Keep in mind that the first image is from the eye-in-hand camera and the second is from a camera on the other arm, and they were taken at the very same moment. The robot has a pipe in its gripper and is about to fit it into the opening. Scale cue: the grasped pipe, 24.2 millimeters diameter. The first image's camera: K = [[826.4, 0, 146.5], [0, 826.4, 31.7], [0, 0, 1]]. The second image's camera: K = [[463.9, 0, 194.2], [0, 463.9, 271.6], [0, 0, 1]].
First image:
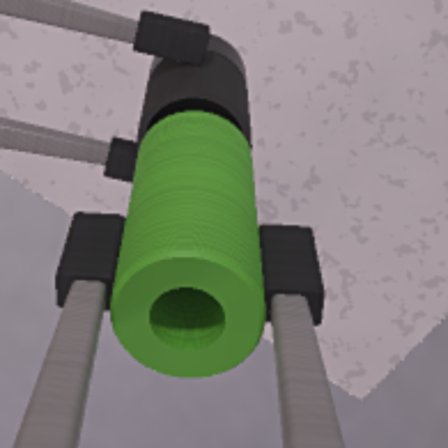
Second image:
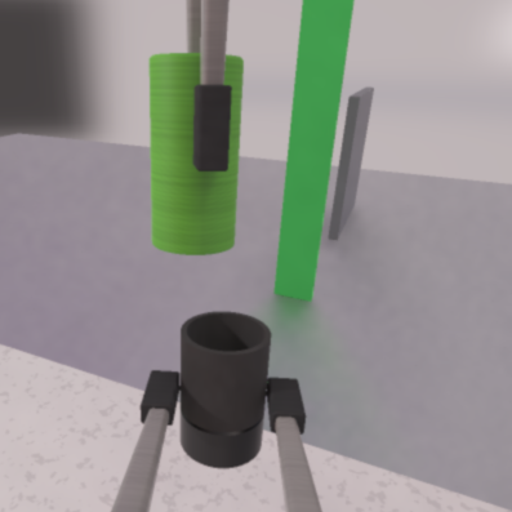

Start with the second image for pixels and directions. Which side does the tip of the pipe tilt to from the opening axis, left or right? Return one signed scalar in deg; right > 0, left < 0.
0
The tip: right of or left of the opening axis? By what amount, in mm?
Left, 10.8 mm
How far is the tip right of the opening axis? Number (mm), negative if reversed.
-10.8
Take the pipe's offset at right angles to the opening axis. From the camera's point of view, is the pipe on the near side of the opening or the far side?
The near side.
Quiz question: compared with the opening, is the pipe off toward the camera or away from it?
Toward it
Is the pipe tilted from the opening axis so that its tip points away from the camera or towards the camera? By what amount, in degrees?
0 deg
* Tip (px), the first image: (194, 163)
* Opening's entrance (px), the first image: (194, 143)
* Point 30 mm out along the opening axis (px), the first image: (190, 208)
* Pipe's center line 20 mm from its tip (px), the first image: (192, 215)
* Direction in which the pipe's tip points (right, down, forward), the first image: [0.08, -0.34, 0.94]
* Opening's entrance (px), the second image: (225, 331)
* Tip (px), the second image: (193, 242)
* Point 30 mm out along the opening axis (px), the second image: (230, 240)
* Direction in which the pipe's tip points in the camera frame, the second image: [-0.02, 0.93, 0.36]
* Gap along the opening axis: 29.6 mm
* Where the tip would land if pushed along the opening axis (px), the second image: (191, 331)
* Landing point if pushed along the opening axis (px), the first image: (197, 104)
